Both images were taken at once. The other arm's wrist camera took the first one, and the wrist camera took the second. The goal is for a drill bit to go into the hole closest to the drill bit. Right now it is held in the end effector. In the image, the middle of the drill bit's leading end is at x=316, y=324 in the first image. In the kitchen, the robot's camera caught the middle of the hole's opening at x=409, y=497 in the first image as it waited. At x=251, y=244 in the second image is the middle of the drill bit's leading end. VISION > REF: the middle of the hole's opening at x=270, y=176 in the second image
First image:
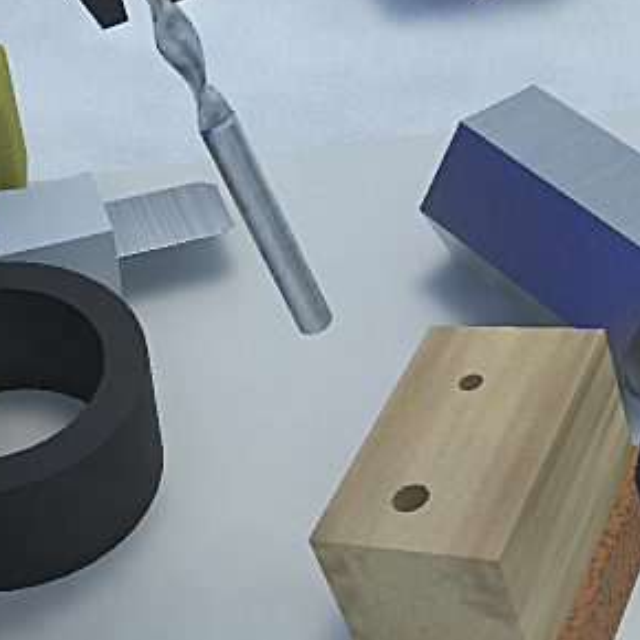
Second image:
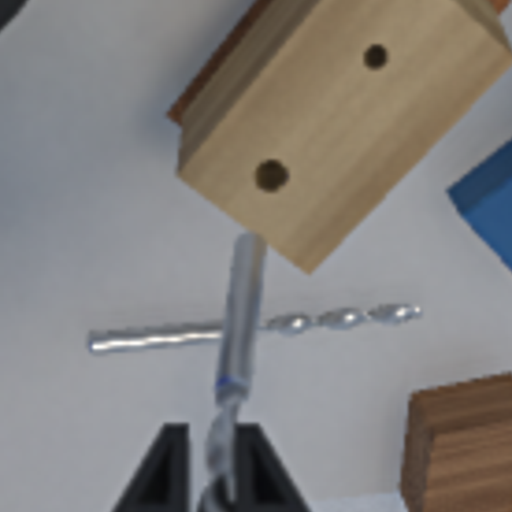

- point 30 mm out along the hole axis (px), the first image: x=333, y=296
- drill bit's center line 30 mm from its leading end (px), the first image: x=206, y=101
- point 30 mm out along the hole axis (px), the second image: x=272, y=286
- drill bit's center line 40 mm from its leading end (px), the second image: x=222, y=472
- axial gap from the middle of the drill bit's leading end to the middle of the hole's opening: 25.5 mm
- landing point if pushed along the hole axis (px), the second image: x=251, y=154
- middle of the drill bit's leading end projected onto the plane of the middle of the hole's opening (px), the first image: x=382, y=490
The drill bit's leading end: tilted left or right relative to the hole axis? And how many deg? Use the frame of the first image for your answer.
right, 3.5 deg
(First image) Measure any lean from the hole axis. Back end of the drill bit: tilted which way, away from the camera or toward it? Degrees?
Toward the camera, 5.1°
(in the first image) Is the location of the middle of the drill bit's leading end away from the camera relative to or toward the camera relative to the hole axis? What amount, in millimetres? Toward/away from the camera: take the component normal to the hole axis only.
away, 3.1 mm
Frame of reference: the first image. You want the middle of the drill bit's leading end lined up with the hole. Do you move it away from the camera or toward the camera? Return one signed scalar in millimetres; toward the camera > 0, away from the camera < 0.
+3.1
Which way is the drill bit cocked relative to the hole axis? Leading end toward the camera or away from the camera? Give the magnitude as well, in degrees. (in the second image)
toward, 4.9 deg
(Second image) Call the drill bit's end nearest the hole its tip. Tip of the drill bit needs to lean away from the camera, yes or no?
Yes
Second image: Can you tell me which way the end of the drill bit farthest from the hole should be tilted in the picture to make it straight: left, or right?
Right
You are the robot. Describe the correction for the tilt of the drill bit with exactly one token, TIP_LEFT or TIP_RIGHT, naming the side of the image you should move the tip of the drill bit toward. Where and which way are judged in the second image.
TIP_LEFT
